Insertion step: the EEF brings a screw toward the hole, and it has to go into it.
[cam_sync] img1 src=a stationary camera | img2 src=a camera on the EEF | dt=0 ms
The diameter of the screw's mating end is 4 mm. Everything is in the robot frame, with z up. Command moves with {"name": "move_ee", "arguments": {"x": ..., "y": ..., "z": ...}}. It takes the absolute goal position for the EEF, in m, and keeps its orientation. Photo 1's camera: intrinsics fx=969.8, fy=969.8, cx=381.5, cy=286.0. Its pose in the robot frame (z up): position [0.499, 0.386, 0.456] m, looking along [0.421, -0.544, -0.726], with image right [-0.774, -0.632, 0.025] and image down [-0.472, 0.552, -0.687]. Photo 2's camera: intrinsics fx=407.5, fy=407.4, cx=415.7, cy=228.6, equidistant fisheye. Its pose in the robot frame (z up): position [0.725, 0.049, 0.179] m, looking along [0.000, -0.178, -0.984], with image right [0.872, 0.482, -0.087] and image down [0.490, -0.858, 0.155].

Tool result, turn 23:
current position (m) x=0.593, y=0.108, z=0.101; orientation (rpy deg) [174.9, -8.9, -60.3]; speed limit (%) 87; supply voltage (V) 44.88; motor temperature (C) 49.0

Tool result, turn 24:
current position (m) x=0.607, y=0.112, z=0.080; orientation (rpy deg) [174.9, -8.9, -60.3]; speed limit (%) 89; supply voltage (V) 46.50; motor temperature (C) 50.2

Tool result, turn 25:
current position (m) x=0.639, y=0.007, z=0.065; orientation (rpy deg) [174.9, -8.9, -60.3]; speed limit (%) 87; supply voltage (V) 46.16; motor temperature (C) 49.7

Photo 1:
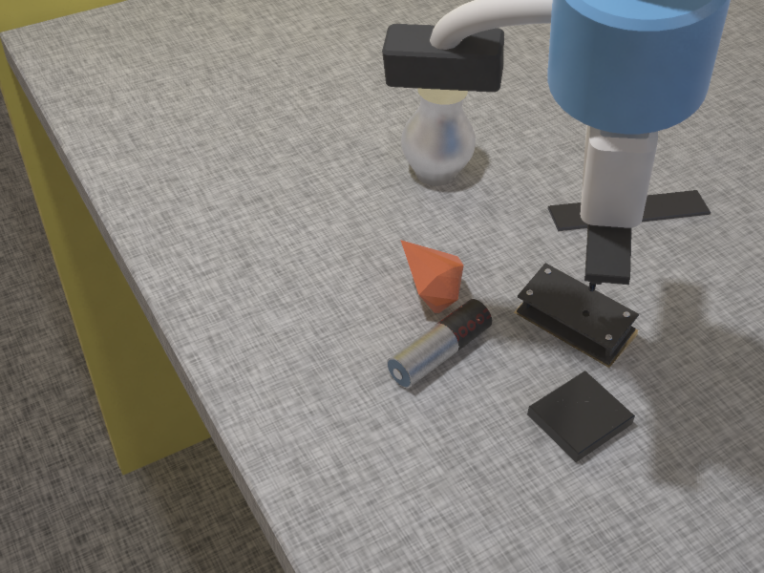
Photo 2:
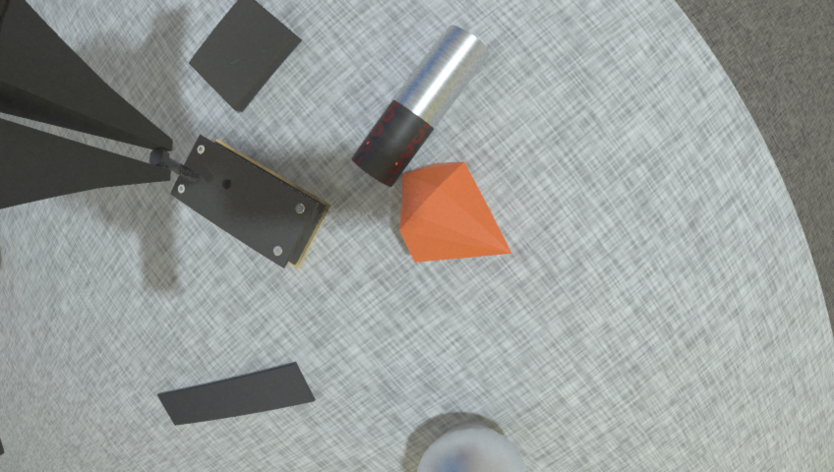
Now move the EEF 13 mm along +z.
{"name": "move_ee", "arguments": {"x": 0.639, "y": 0.007, "z": 0.078}}

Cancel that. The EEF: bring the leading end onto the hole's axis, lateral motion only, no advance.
{"name": "move_ee", "arguments": {"x": 0.640, "y": 0.008, "z": 0.065}}
